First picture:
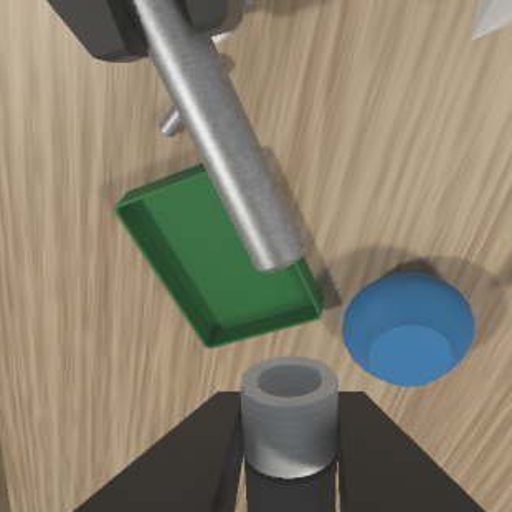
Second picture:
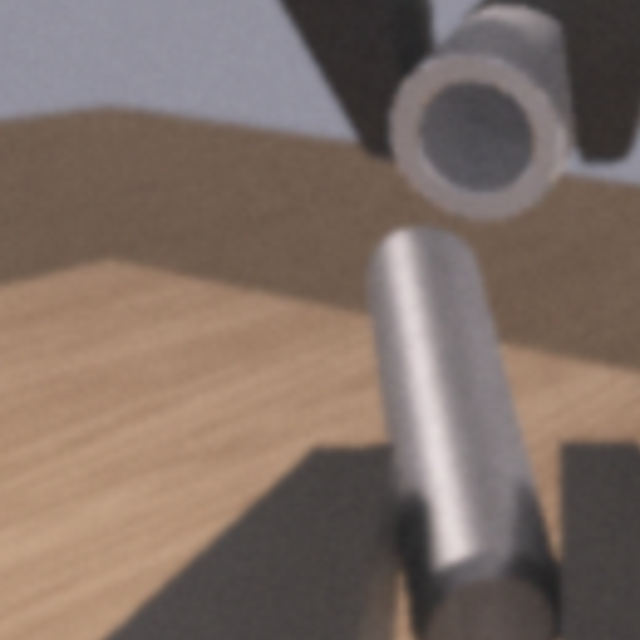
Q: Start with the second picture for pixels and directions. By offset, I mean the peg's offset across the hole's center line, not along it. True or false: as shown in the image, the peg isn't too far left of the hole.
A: True

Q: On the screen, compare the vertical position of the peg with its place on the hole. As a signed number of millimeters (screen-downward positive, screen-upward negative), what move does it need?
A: -5 mm

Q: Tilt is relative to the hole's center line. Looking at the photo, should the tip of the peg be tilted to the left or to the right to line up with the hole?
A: To the right.
